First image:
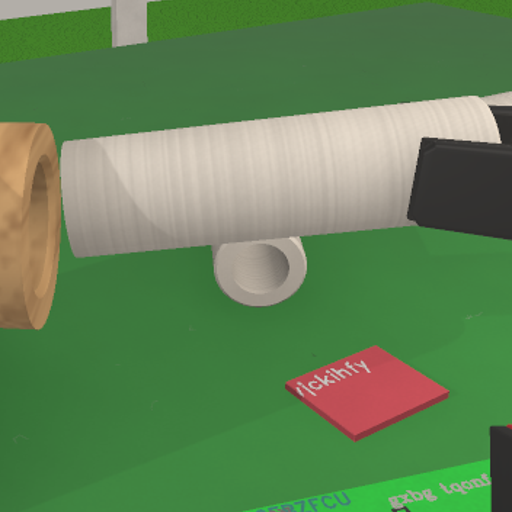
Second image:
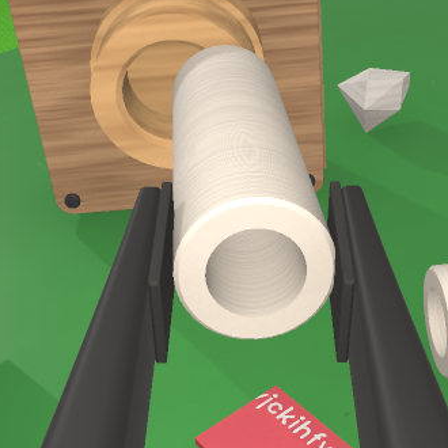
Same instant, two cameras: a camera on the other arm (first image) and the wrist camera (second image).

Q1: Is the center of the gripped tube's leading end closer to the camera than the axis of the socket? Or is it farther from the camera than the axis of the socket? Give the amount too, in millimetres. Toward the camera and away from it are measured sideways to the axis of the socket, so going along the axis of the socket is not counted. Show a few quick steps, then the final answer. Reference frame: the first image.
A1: The first image: leading end at (71, 199), socket at (43, 226)
The second image: leading end at (224, 96), socket at (175, 95)
Let g be the gap along the axis, d the offset away from the first image's camera, and s the offset downward in the first image
s ≈ -6.1 mm
In the first image it looks 6.2 mm out along the axis: 0.98 g + 0.19 d = 6.2
In the second image it looks 12.6 mm across the axis (right is positive): 0.98 d - 0.22 s = 12.6
Solving: g = 4.1 mm, d = 11.5 mm
So: Farther, 11.5 mm
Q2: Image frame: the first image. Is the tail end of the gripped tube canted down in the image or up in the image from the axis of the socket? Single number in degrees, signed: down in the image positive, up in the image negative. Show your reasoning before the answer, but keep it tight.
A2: Leading end at (71, 199)
50 mm back along its center line: (293, 176)
If it were straight, that would be at (295, 205)
The difference has a component of 28.7 px up in the image
At about 4.51 px/mm, that's 28.7 / 4.51 = 6.4 mm
Its tail end leans asin(6.4 / 50) = 7° that way, so its leading end points down in the image
So: -7
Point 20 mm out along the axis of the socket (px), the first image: (136, 228)
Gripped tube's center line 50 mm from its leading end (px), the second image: (238, 174)
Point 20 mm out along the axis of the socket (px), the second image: (171, 131)
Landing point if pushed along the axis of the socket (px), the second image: (224, 89)
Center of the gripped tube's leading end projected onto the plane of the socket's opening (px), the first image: (53, 199)
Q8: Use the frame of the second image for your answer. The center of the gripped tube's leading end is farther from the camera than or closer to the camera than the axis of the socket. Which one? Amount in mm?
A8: Closer, 2.6 mm
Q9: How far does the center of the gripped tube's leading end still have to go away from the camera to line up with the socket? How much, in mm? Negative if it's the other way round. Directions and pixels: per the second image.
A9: 2.6
